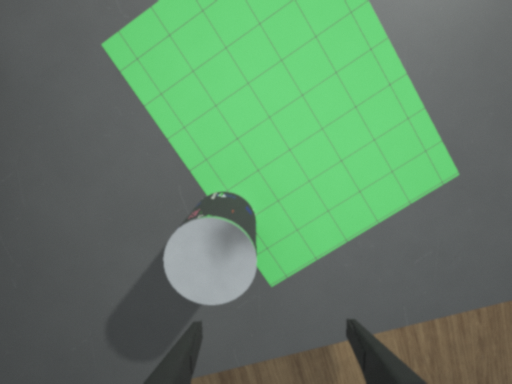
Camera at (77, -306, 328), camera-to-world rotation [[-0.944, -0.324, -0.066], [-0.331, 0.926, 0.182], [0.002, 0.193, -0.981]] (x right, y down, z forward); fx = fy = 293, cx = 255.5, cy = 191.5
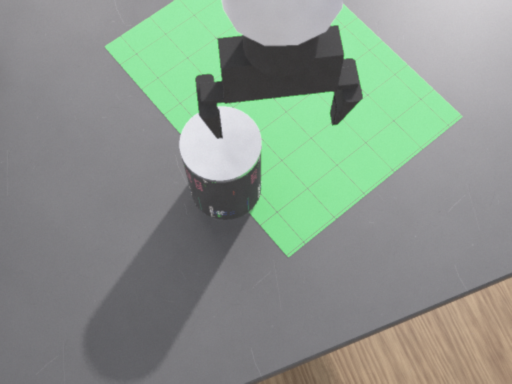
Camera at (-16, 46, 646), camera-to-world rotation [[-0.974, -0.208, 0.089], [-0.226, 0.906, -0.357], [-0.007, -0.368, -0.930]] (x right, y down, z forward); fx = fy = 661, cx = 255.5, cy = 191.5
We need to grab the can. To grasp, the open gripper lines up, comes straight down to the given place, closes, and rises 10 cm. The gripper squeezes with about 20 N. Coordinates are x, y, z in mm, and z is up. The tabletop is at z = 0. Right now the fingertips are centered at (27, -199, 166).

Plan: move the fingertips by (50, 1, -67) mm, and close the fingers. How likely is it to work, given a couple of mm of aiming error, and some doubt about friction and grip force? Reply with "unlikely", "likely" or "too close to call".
likely
